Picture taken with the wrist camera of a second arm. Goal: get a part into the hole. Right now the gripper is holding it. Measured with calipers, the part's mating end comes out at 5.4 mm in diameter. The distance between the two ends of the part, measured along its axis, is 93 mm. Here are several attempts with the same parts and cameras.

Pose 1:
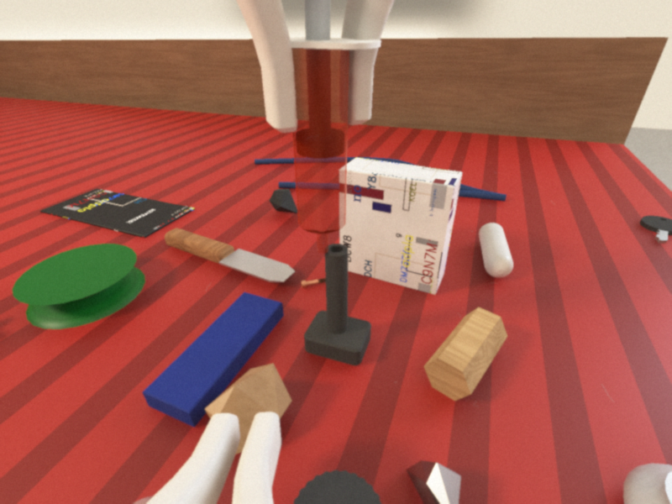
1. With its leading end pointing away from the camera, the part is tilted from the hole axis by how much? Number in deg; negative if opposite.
2
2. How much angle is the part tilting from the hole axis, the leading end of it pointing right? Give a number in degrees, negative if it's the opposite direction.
-1
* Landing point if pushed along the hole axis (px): [322, 251]

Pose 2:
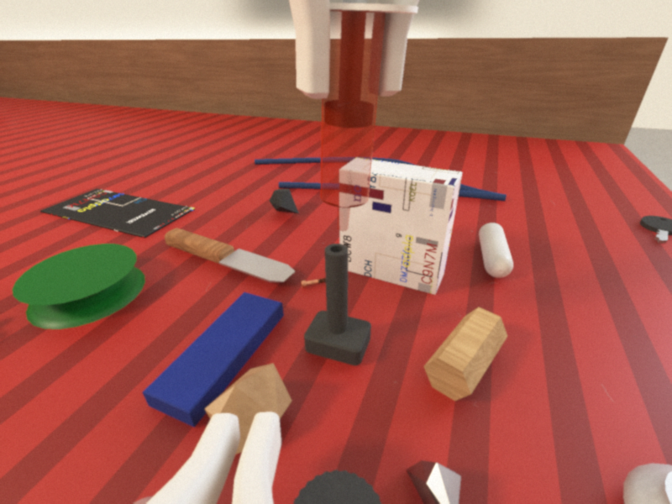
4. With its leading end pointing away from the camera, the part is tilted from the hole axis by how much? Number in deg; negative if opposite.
1
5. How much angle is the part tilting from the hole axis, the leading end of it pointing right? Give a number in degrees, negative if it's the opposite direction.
-3
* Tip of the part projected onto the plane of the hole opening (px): [342, 247]

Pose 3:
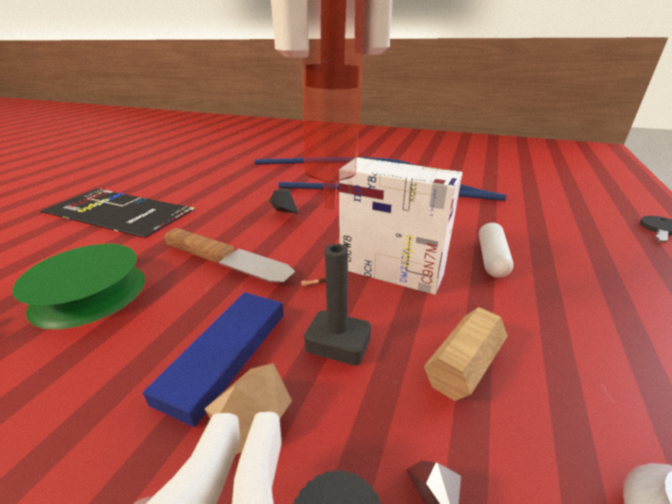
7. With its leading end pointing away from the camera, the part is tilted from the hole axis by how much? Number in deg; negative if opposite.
-1
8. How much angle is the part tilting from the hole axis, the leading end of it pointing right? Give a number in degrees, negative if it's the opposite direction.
-2
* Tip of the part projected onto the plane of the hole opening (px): [330, 253]

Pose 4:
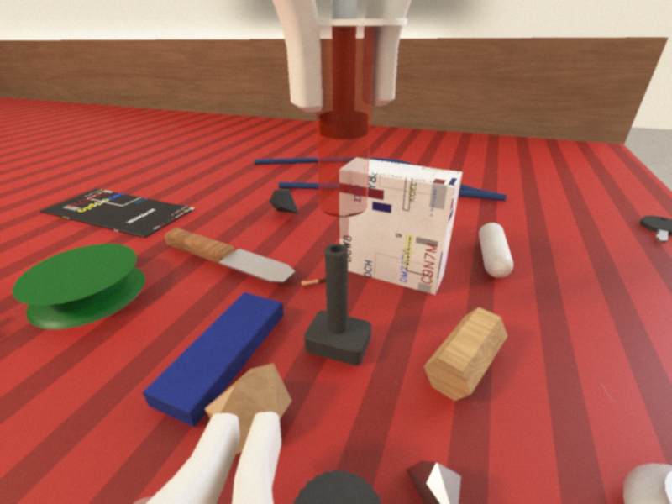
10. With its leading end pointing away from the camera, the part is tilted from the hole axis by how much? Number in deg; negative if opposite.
1
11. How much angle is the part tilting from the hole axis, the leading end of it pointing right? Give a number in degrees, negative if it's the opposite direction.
0
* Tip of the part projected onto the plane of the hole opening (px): [343, 247]

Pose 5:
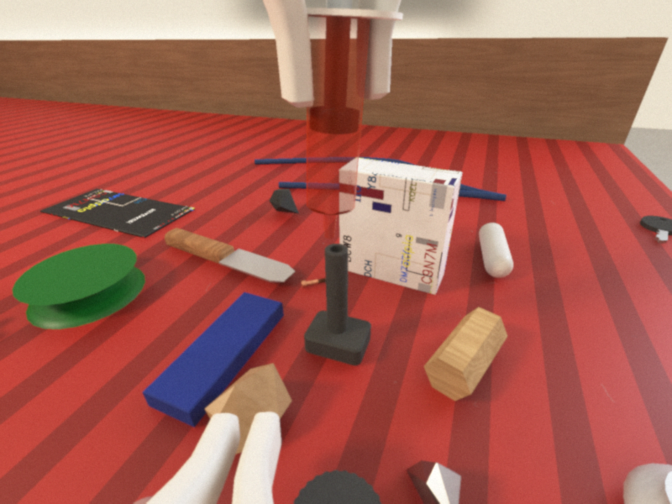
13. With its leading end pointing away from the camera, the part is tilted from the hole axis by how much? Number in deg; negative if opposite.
0
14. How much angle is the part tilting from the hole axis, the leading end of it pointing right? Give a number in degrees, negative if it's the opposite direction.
-3
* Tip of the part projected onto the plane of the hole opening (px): [329, 252]

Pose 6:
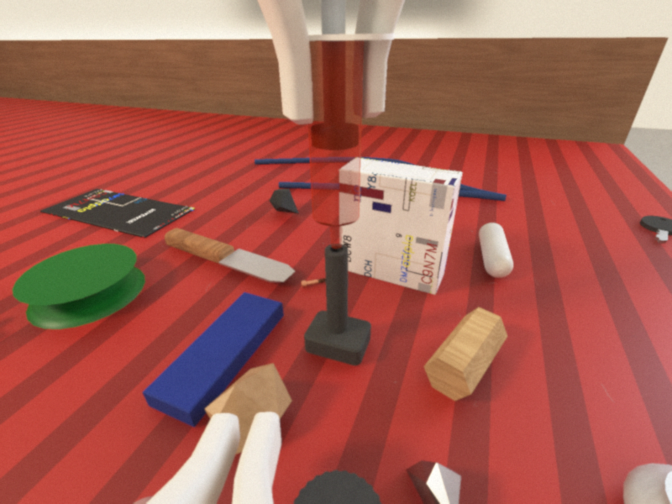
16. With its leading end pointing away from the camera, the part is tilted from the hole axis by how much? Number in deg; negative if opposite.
-1
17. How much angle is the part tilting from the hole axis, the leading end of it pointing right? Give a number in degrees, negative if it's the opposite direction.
0
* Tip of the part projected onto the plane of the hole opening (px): [336, 249]

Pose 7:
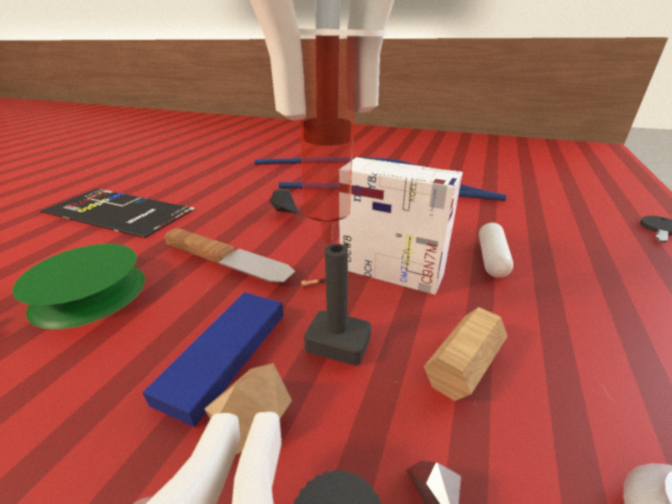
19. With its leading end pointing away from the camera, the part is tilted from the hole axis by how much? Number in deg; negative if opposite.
0
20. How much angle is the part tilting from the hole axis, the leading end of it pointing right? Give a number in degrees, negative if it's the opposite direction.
-2
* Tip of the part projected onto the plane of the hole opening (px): [327, 247]

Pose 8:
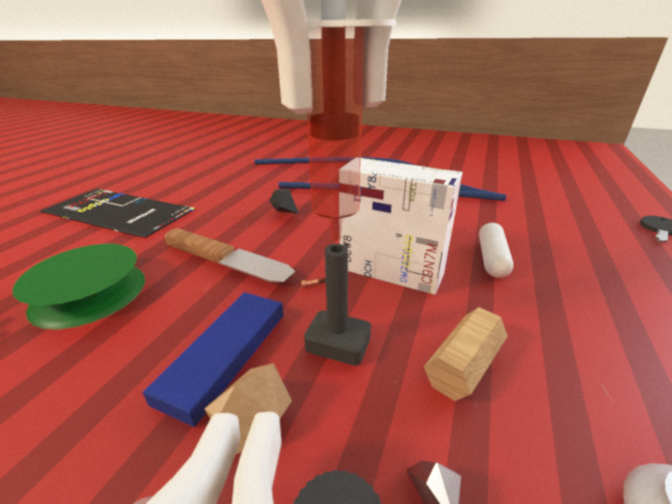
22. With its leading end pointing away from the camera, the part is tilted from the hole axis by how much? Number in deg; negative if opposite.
0
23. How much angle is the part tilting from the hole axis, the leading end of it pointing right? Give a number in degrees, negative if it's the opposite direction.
0
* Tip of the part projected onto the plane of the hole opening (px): [336, 249]
